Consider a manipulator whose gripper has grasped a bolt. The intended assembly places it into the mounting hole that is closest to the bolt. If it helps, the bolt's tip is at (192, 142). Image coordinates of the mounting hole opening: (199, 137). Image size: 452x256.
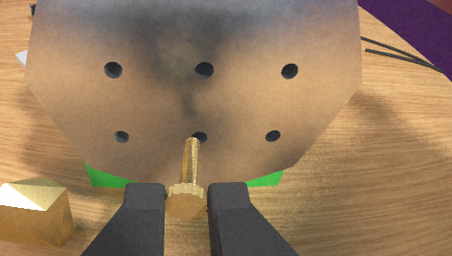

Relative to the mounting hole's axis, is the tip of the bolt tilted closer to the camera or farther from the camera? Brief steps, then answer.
If it were straight, the bolt would be seen about 44° from end-on
It's seen about 39° from end-on
Its back end leans 44 - 39 = 5° closer to the camera, so its tip points farther from the camera
Answer: farther
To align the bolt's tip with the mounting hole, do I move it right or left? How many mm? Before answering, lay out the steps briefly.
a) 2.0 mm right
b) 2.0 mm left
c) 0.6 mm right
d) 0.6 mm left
Tip at (192, 142), mounting hole at (199, 137)
Gap along the axis ≈ 6.8 mm
Pushed straight in, it lands at (191, 126)
Its miss has a component of 6.7 px left
Scale that way ≈ 3.41 px/mm
Offset = 6.7 / 3.41 = 2.0 mm
Answer: a
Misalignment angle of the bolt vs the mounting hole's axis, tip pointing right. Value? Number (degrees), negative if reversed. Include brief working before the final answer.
Tip at (192, 142)
20 mm back along its center line: (186, 199)
If it were straight, that would be at (196, 204)
The difference has a component of 9.5 px left
At about 4.56 px/mm, that's 9.5 / 4.56 = 2.1 mm
Its back end leans asin(2.1 / 20) = 6° that way, so its tip points right
Answer: 6
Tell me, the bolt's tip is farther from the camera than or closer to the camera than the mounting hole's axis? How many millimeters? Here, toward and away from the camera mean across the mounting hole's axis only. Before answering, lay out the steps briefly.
Tip at (192, 142), mounting hole at (199, 137)
Gap along the axis ≈ 6.8 mm
Pushed straight in, it lands at (191, 126)
Its miss has a component of 12.3 px closer to the camera
Scale that way ≈ 2.51 px/mm
Offset = 12.3 / 2.51 = 4.9 mm
Answer: 4.9 mm closer
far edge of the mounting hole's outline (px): (199, 143)
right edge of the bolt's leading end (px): (199, 142)
